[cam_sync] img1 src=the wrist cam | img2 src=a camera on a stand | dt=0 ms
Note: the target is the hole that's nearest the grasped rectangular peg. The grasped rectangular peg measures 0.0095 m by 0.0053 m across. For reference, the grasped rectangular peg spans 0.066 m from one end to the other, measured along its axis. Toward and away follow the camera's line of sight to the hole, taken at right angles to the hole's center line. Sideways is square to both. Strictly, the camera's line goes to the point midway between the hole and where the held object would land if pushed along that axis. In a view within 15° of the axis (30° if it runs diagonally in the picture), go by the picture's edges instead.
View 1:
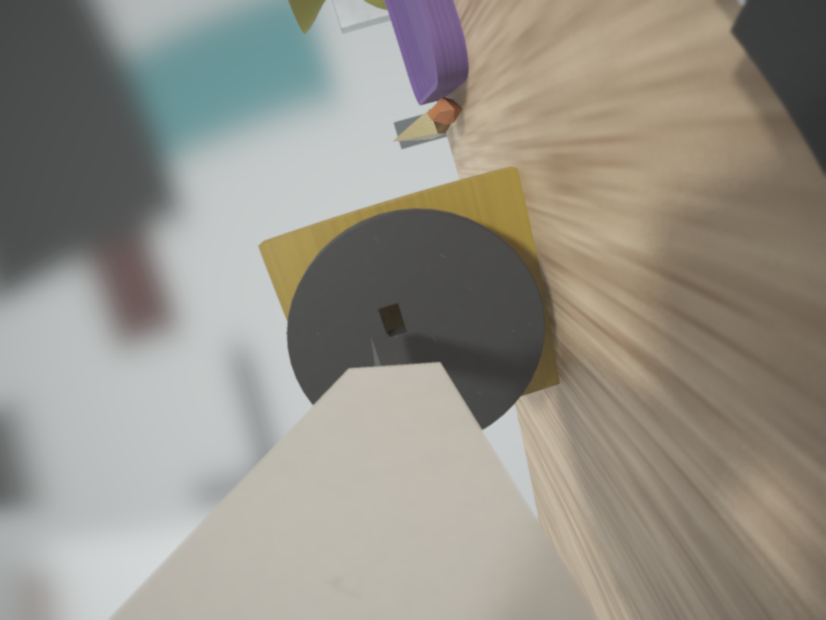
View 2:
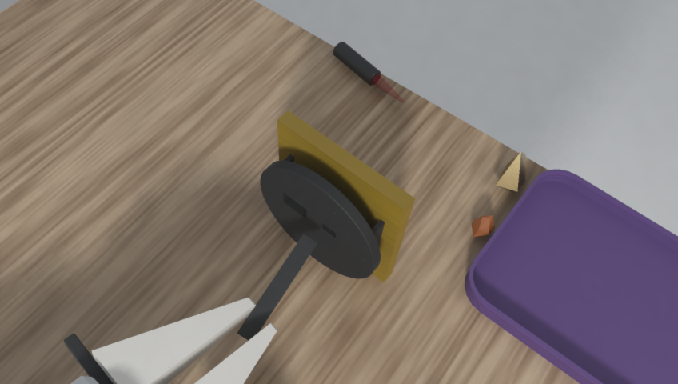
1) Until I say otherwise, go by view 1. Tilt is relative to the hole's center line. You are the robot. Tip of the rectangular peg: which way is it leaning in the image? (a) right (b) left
b

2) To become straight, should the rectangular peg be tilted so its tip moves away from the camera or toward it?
It should be tilted so its tip moves toward the camera.

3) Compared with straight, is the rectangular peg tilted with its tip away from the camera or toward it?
It's tilted with its tip away from the camera.

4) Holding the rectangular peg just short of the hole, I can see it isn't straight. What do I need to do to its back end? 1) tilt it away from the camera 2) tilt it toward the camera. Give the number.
1

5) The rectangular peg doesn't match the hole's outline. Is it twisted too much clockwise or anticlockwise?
clockwise

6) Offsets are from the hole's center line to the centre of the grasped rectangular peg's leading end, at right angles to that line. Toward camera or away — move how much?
4.2 mm toward the camera.

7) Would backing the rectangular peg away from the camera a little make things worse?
Yes

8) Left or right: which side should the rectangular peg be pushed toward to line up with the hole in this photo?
right

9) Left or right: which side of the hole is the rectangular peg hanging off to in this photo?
left
